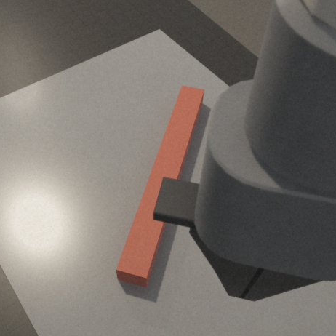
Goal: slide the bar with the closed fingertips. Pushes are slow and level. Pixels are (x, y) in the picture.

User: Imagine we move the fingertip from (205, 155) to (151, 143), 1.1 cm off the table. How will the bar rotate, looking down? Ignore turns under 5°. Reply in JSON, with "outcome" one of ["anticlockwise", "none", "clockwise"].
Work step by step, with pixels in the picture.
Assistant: In the picture, it goes mostly left.
The center of mass is at (166, 171).
The push's line passes above the center of mass.
Pushing left, above the center of mass, turns it counterclockwise.
Answer: {"outcome": "anticlockwise"}
